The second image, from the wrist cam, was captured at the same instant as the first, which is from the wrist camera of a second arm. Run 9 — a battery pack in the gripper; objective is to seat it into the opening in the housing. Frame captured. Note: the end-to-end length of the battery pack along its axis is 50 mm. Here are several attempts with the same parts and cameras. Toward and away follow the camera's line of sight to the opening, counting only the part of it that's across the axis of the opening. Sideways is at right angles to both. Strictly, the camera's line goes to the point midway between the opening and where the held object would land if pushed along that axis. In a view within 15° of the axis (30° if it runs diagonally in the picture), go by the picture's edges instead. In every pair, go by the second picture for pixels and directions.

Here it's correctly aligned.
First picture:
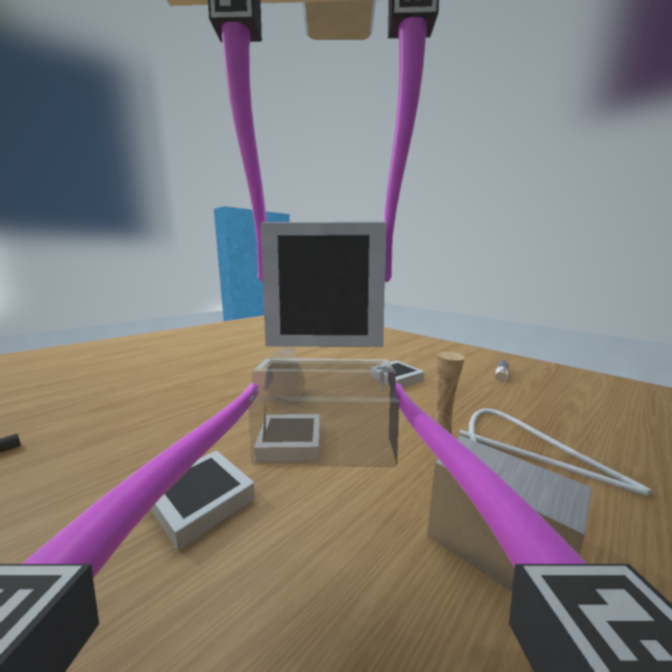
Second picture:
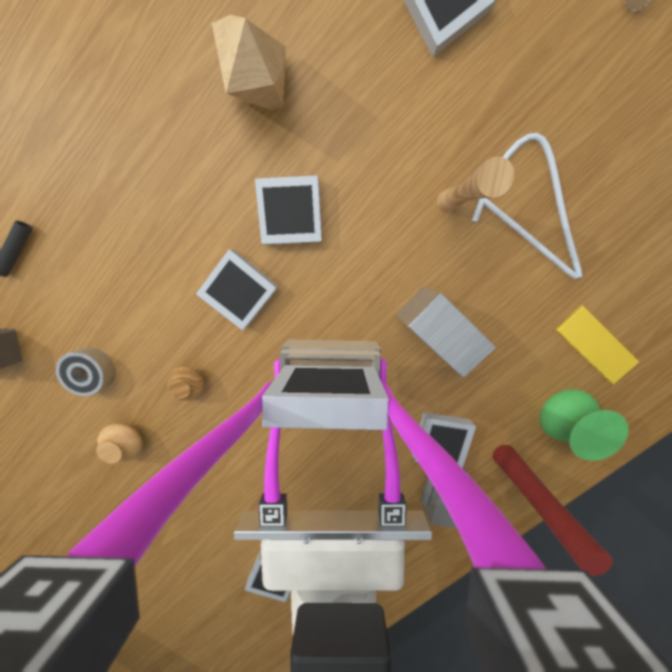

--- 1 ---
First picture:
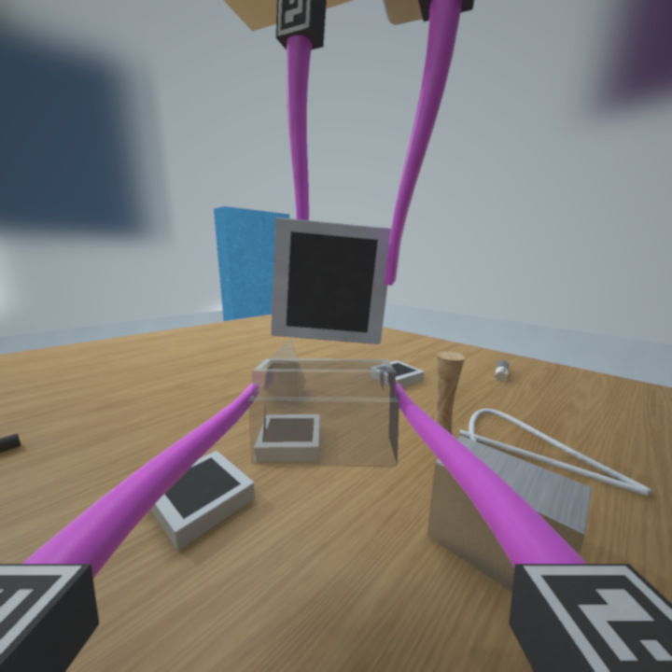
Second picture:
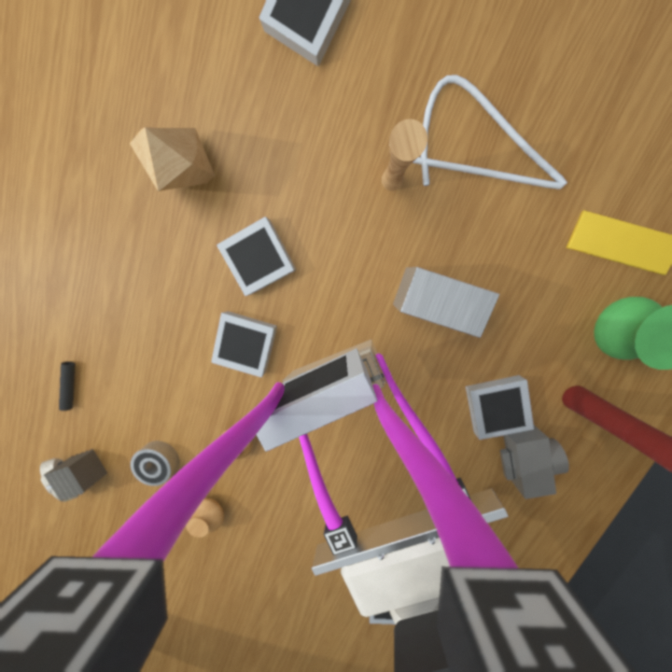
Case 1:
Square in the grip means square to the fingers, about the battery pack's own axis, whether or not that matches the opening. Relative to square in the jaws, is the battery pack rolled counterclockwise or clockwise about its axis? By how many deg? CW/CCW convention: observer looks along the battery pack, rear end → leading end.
counterclockwise, 27 deg
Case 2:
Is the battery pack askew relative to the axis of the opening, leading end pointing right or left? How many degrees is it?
left, 6 deg
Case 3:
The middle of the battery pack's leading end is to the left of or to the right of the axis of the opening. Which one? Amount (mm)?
left, 8 mm
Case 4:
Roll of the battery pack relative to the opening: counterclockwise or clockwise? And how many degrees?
counterclockwise, 3 deg
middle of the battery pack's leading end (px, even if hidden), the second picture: x=321, y=377
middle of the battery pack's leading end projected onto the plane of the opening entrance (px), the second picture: x=324, y=372

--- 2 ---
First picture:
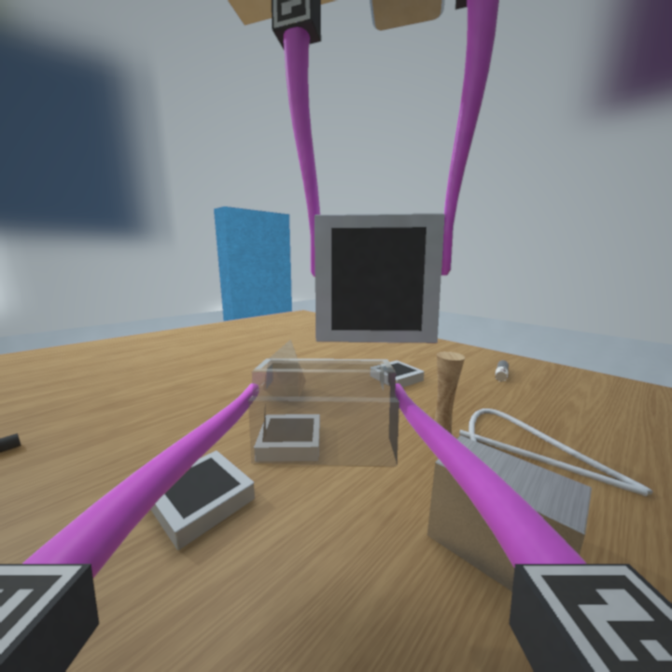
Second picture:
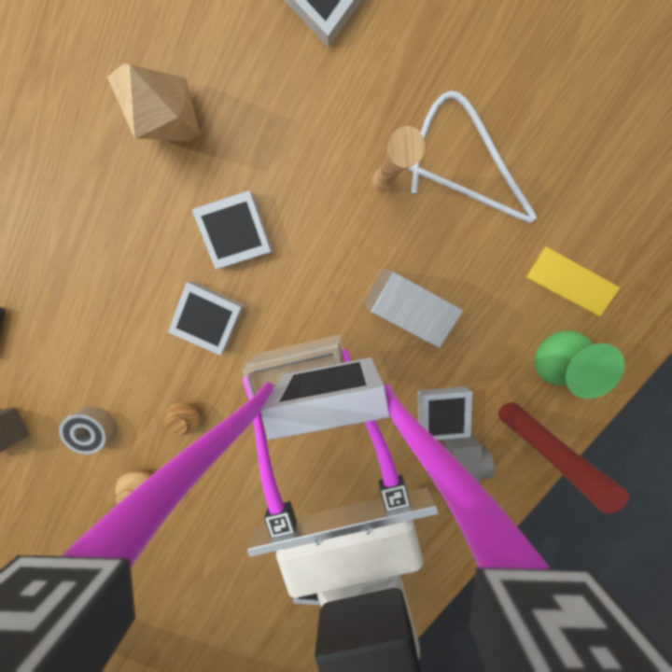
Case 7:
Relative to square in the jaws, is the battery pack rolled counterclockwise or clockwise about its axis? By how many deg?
counterclockwise, 12 deg
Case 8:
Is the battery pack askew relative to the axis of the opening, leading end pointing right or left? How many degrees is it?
0 deg
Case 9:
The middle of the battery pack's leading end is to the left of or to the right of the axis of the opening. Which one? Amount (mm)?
right, 19 mm
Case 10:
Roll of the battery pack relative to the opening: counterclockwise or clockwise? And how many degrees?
clockwise, 2 deg
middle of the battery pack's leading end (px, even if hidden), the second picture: x=329, y=376
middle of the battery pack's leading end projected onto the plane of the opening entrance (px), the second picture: x=329, y=371

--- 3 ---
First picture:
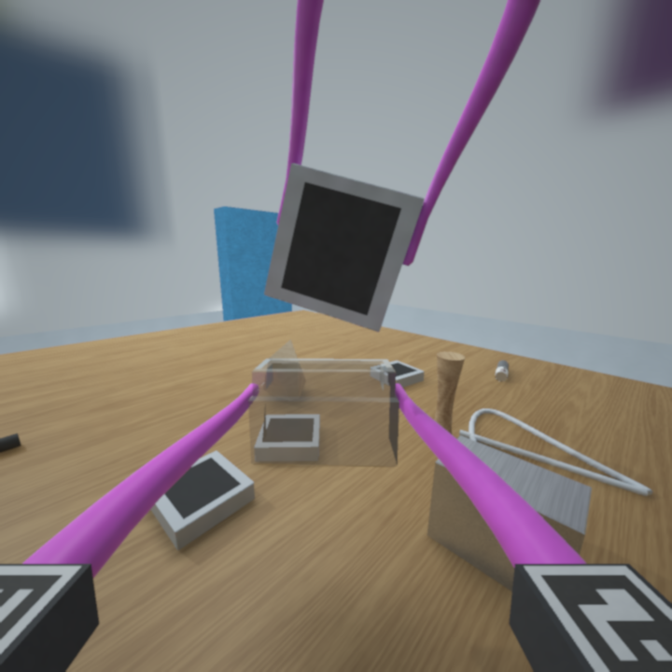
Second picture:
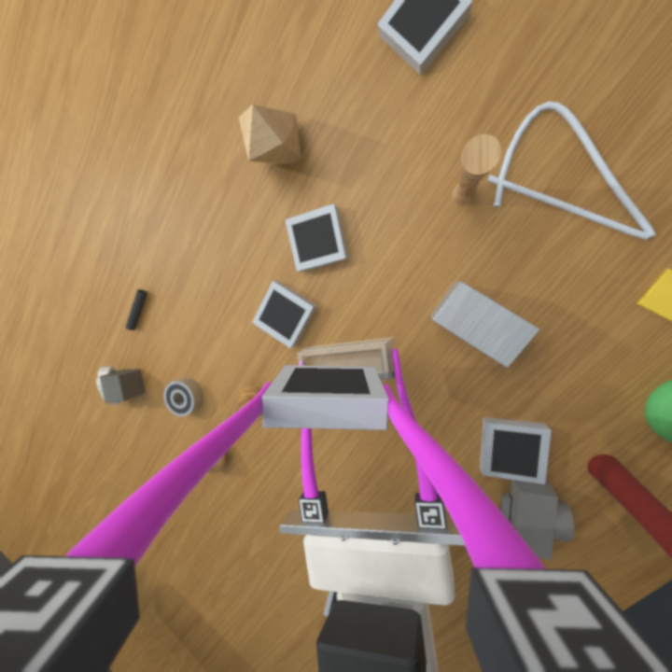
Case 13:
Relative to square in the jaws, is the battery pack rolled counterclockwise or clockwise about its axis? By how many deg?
0 deg
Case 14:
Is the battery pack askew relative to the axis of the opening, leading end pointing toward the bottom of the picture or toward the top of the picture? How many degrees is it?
up, 13 deg
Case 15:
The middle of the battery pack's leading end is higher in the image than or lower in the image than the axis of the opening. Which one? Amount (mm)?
lower, 3 mm
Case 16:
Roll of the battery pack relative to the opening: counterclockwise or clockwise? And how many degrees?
clockwise, 9 deg
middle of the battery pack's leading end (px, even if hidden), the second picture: x=329, y=377
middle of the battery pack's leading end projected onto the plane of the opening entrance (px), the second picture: x=341, y=370

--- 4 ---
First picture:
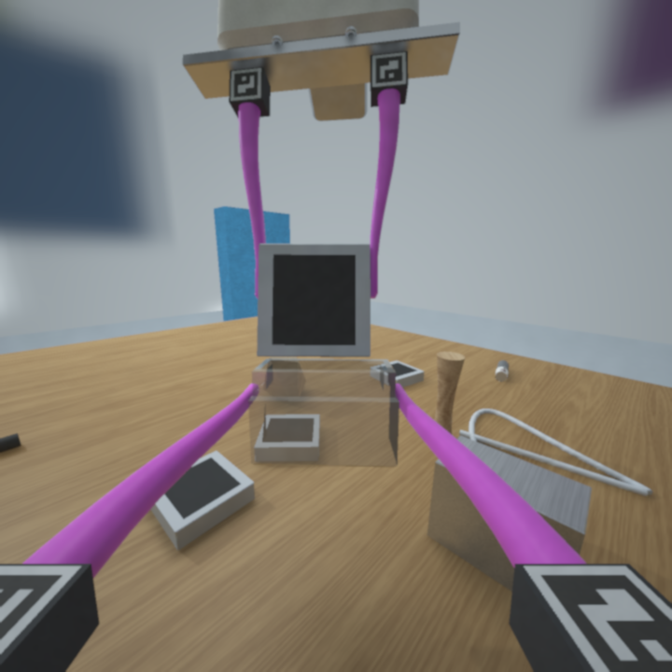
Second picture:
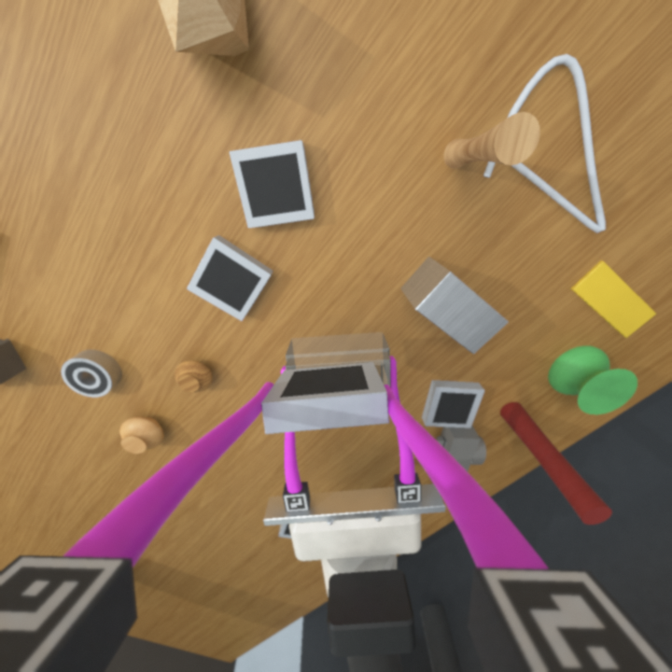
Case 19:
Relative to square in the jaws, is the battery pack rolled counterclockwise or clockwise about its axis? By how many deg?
counterclockwise, 7 deg
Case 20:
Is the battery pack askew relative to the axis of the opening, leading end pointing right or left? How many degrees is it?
right, 1 deg
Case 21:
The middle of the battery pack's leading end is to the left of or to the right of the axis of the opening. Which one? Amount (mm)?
left, 5 mm
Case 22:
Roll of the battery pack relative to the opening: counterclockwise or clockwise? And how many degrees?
counterclockwise, 2 deg
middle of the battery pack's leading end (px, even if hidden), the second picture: x=329, y=377
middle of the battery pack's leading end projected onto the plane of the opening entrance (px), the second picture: x=329, y=374
